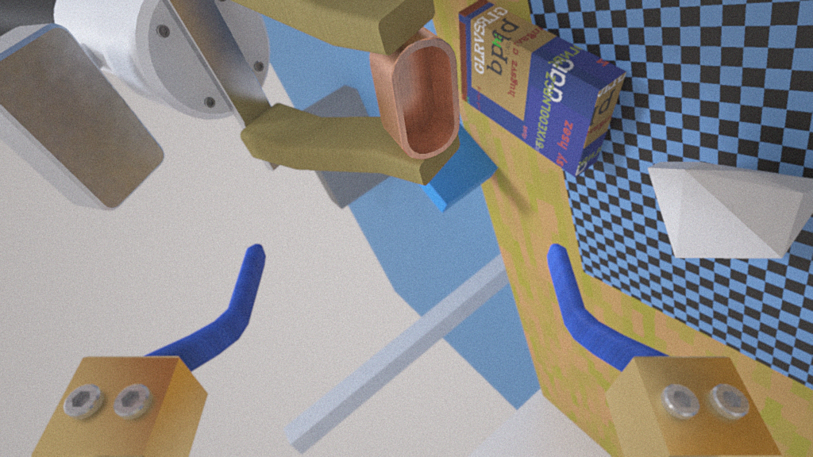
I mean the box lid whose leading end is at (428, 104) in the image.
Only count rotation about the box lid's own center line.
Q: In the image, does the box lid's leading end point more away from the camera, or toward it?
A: Toward

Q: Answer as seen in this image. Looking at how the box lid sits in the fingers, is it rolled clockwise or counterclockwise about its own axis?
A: Clockwise

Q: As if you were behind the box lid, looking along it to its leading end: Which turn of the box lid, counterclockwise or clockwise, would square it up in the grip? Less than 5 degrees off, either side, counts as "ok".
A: Clockwise

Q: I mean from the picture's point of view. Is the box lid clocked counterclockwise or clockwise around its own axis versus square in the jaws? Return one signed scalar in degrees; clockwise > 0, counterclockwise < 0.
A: 6.5
